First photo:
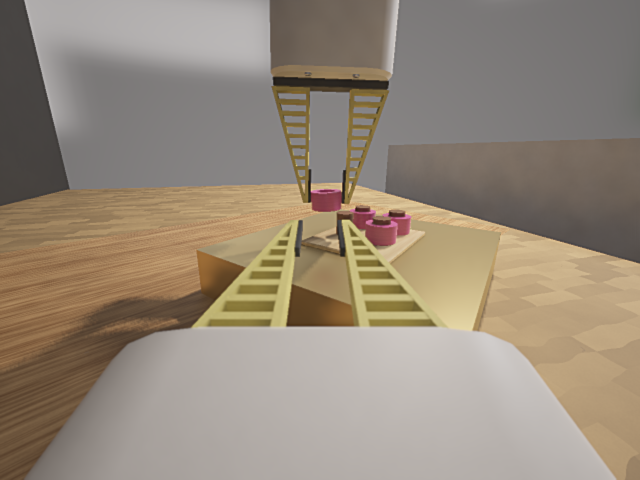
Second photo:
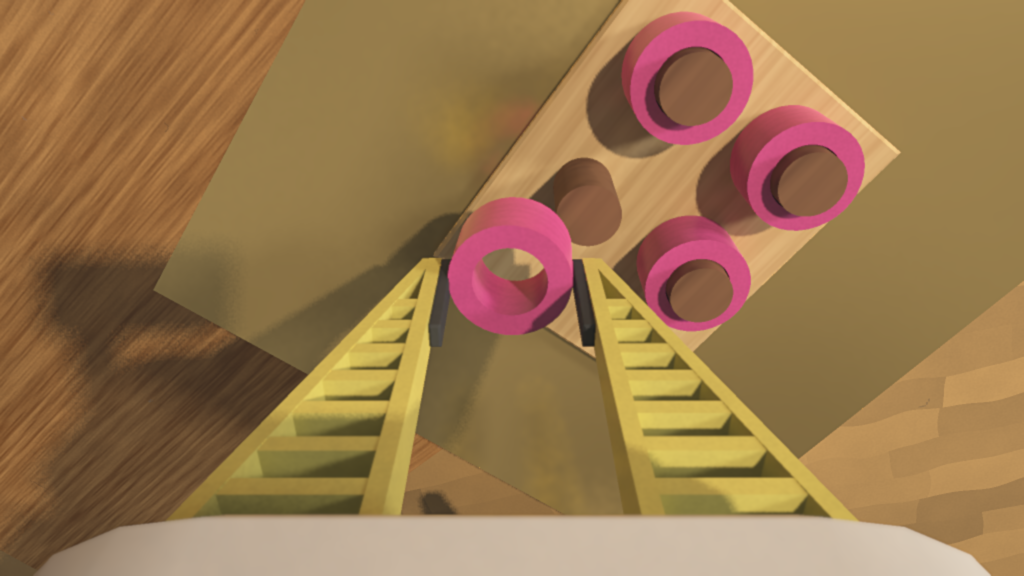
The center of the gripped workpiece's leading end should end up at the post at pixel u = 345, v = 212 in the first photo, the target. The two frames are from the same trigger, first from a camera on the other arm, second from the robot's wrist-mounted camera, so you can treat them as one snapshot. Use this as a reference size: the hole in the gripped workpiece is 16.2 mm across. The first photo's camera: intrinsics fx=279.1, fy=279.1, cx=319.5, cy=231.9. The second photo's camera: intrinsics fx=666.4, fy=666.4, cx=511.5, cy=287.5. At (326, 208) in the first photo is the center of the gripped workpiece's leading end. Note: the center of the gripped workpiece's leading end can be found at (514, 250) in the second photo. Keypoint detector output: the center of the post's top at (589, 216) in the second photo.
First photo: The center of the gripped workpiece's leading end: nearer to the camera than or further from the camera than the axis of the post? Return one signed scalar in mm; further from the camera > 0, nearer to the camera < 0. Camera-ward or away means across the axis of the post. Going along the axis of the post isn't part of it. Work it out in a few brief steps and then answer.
The first photo: leading end at (326, 208), post at (345, 212)
The second photo: leading end at (514, 250), post at (589, 216)
Let g be the gap along the axis, d the offset away from the first photo's camera, and s the offset to the right in the first photo
s ≈ -16.7 mm
In the first photo it looks 2.8 mm out along the axis: 0.98 g + 0.21 d + 0.01 s = 2.8
In the second photo it looks 3.9 mm out along the axis: 0.4 g - 0.87 d + 0.28 s = 3.9
Solving: g = 4.7 mm, d = -7.7 mm
Final answer: -7.7
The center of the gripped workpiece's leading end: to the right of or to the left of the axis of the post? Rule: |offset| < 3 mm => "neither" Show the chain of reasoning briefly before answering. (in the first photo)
Leading end at (326, 208), post at (345, 212)
Gap along the axis ≈ 4.6 mm
Pushed straight on, it lands at (326, 213)
Its miss has a component of 18.6 px to the left
Scale that way ≈ 1.11 px/mm
Offset = 18.6 / 1.11 = 16.8 mm
Final answer: Left
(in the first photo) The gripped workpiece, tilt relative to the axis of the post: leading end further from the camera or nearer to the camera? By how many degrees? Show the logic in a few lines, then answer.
If it were straight, the gripped workpiece would be seen about 79° from end-on
It's seen about 78° from end-on
Its rear end leans 79 - 78 = 1° nearer to the camera, so its leading end points further from the camera
Final answer: Further, 1°
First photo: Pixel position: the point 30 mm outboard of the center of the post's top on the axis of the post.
(346, 179)
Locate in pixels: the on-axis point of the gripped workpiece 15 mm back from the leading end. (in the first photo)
(325, 191)
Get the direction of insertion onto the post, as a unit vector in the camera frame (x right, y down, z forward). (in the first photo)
[-0.01, 0.96, 0.28]
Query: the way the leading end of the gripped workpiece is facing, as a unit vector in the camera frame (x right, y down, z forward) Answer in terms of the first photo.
[0.04, 0.96, 0.29]
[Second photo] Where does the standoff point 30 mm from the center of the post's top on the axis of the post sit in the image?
(601, 276)
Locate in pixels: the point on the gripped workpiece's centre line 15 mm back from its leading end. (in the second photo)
(510, 280)
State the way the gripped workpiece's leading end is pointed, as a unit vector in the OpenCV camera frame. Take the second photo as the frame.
[0.07, -0.49, 0.87]
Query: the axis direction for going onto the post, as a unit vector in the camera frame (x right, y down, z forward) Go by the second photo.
[0.02, -0.48, 0.88]
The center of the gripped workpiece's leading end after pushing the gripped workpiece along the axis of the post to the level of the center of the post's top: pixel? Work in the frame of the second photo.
(515, 241)
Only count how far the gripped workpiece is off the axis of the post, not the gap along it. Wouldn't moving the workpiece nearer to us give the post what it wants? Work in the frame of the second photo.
Yes
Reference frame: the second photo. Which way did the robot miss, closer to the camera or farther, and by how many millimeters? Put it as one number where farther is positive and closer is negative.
+4.9 mm
